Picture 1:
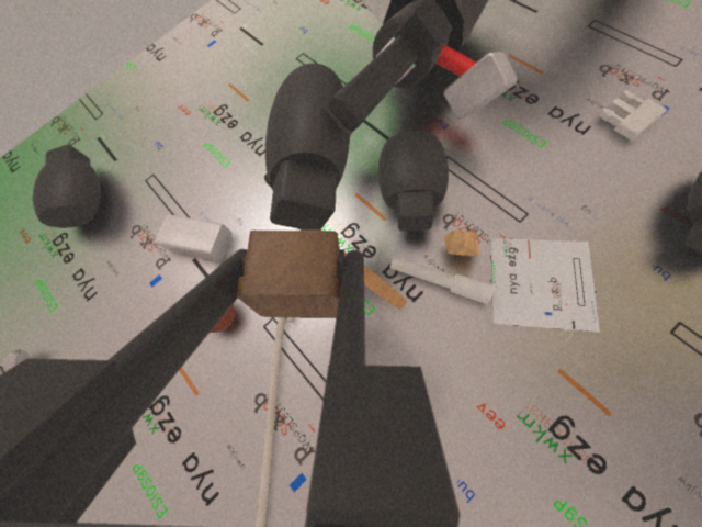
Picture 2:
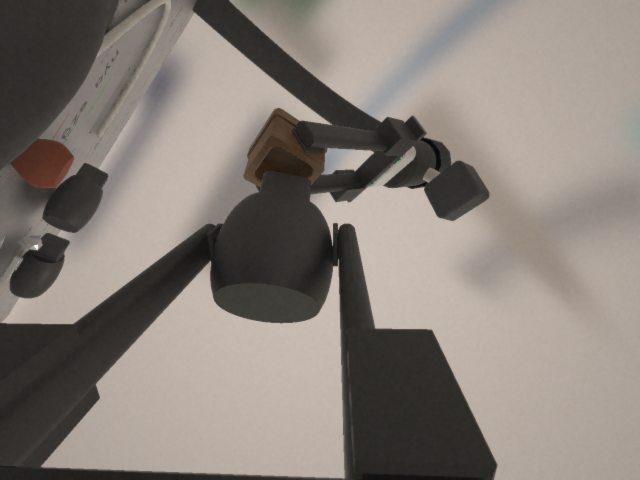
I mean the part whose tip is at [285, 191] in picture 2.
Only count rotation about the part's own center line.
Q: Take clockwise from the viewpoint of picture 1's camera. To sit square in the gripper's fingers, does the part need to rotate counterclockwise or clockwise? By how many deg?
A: 14 degrees clockwise
